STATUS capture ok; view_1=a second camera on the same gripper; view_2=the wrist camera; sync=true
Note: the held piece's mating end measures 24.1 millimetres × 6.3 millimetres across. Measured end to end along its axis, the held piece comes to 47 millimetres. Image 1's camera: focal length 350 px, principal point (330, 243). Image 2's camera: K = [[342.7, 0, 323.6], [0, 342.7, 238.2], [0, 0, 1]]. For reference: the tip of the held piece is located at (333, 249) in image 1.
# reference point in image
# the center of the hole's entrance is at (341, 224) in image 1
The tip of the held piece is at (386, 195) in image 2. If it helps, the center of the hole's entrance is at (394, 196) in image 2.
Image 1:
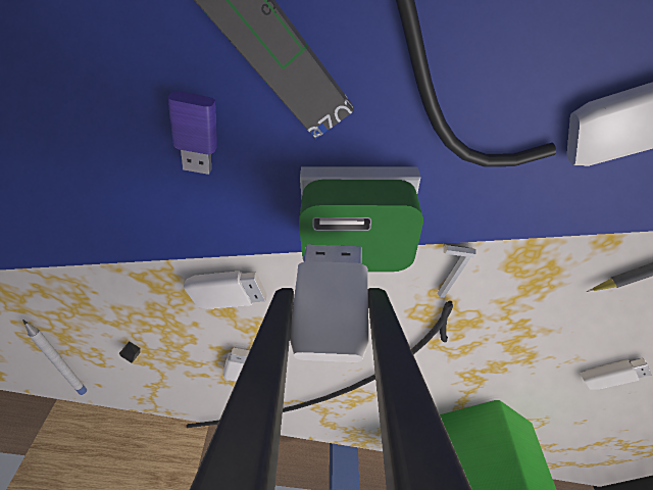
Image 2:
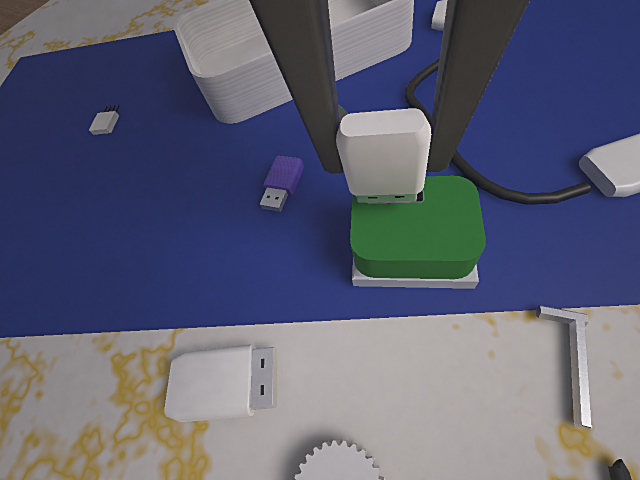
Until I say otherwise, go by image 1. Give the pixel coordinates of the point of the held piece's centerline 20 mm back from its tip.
(331, 290)
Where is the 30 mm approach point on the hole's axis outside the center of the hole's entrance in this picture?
(342, 277)
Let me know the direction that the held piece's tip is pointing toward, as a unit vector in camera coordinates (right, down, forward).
[0.05, -0.80, 0.59]
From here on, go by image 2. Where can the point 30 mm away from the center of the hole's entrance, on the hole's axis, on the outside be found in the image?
(396, 148)
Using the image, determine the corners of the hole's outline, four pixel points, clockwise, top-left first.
(367, 190), (422, 189), (423, 201), (366, 202)
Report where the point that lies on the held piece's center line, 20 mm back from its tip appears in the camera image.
(384, 170)
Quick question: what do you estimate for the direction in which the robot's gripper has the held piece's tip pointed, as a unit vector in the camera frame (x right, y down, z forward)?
[0.20, 0.34, 0.92]
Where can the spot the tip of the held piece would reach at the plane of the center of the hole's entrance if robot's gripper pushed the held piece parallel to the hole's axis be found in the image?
(386, 207)
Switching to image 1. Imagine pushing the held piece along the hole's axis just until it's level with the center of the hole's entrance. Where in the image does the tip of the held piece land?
(333, 234)
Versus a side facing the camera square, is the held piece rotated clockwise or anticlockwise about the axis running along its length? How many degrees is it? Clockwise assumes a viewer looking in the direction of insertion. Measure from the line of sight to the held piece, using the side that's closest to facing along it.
2° anticlockwise
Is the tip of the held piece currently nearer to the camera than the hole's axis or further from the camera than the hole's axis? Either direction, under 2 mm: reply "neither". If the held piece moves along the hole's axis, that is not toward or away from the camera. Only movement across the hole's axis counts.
Further
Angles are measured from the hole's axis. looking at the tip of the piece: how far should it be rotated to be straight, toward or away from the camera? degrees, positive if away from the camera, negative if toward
+9°
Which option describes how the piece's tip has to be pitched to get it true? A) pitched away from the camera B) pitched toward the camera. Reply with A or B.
A
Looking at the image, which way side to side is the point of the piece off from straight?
Right
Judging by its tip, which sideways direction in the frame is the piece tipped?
Right
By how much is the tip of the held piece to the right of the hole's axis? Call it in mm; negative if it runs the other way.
-3
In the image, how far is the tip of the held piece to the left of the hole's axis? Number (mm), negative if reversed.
+3
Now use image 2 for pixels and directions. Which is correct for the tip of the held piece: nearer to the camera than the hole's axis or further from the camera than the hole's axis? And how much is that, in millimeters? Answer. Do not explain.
6 mm nearer
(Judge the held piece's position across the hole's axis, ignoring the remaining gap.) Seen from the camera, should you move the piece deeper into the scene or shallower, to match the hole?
Deeper
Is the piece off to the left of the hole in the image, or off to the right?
It's off to the left.
